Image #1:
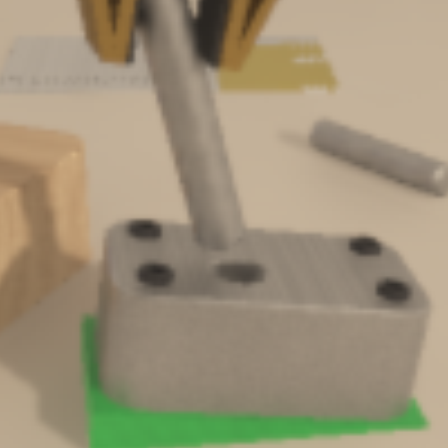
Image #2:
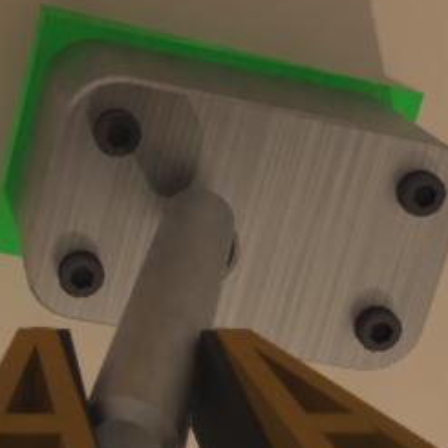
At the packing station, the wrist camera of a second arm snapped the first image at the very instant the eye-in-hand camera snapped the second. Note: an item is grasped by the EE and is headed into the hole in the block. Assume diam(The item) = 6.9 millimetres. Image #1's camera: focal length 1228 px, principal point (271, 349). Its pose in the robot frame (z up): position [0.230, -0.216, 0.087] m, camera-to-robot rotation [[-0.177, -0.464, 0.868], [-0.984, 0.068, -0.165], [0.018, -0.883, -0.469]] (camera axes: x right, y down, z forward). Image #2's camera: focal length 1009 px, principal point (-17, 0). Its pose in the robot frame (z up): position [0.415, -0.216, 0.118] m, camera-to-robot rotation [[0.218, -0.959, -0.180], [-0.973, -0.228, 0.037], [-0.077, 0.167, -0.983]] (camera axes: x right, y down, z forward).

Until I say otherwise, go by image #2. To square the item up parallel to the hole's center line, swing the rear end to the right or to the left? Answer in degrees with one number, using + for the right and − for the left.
+22

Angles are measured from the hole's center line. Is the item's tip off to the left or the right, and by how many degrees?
The right, 22°

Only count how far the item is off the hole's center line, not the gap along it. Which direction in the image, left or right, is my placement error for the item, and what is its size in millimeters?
Left, 0.8 mm

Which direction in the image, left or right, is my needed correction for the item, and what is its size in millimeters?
Right, 0.8 mm

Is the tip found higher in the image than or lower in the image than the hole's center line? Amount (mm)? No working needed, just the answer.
4.6 mm higher

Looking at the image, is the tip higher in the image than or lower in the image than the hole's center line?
higher
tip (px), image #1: (222, 240)
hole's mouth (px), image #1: (238, 270)
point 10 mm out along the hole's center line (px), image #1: (249, 199)
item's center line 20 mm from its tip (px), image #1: (187, 104)
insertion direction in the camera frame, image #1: [-0.15, 0.88, 0.44]
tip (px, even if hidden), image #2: (200, 217)
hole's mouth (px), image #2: (200, 251)
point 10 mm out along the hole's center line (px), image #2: (229, 299)
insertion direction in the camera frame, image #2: [-0.06, -0.20, 0.98]
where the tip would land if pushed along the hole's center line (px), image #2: (193, 208)
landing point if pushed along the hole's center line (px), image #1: (220, 256)

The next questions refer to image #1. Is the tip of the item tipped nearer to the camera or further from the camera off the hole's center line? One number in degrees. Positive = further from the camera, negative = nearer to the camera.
+10

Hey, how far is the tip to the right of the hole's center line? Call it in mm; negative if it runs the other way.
-2.7
